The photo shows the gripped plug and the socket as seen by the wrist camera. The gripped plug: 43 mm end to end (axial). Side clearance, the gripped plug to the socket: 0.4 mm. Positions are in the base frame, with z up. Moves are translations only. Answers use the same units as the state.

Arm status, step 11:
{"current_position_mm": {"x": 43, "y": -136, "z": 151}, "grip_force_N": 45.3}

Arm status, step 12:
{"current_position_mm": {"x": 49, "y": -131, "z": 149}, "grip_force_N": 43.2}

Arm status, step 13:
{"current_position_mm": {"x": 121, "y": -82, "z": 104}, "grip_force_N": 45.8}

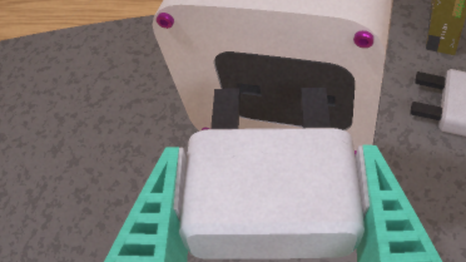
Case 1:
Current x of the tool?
121 mm
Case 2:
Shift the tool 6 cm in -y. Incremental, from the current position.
{"x": 0, "y": -60, "z": 0}
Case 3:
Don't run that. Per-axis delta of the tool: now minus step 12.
{"x": 72, "y": 49, "z": -45}
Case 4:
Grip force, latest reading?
45.8 N
